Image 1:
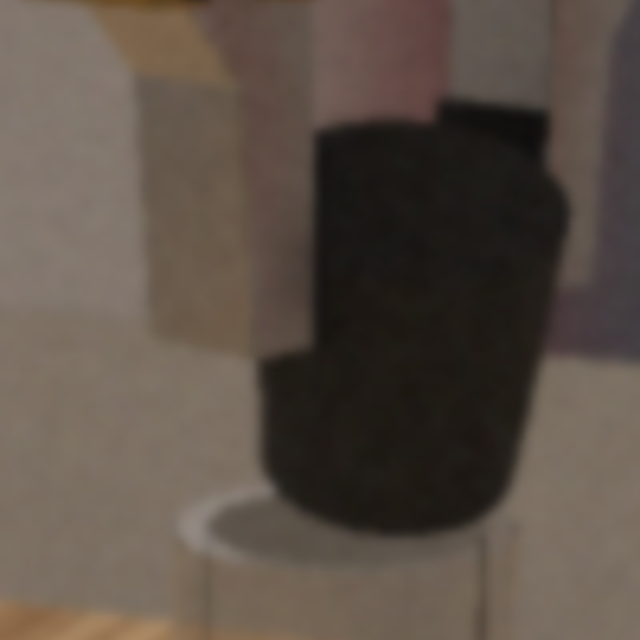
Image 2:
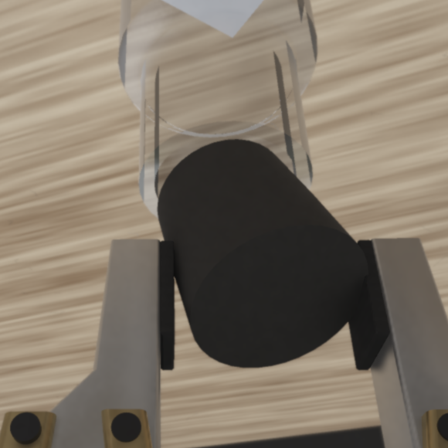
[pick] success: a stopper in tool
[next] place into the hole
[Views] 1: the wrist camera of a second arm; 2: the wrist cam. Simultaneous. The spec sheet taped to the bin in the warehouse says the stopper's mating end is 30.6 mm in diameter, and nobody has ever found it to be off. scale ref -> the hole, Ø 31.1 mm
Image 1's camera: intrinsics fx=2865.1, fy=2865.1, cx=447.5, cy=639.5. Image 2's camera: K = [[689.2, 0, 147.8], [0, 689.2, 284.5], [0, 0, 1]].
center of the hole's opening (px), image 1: (347, 525)
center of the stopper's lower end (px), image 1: (387, 459)
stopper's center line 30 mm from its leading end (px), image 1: (411, 222)
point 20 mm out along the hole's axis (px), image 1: (349, 347)
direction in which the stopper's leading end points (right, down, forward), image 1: [-0.09, 0.77, 0.63]
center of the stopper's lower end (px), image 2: (222, 200)
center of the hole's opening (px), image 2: (224, 184)
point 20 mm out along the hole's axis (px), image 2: (229, 259)
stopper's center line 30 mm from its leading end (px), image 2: (274, 291)
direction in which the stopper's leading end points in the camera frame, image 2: [-0.22, -0.63, 0.74]
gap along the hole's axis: 8 mm
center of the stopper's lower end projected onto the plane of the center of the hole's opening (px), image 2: (220, 170)
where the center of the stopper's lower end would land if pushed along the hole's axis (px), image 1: (386, 531)

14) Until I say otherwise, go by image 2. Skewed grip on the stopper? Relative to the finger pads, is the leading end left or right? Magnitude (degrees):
left, 13.8°

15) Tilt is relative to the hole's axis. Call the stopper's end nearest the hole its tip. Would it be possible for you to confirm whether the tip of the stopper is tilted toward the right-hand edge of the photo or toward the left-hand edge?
It is tilted toward the left-hand edge.

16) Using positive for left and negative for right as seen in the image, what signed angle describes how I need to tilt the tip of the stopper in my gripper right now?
-15.6°

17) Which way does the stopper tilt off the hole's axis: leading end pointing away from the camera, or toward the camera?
away

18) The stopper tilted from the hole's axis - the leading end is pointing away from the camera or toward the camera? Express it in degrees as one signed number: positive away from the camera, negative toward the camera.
15.1

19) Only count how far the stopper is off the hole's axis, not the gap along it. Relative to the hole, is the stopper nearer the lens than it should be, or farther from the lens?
Nearer

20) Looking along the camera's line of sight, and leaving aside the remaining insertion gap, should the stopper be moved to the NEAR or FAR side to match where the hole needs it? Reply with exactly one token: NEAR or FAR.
FAR

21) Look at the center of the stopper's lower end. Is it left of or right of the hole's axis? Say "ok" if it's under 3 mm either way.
ok

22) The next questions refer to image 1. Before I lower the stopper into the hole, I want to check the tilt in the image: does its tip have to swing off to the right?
Yes

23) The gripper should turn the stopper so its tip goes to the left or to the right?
So the tip goes to the right.
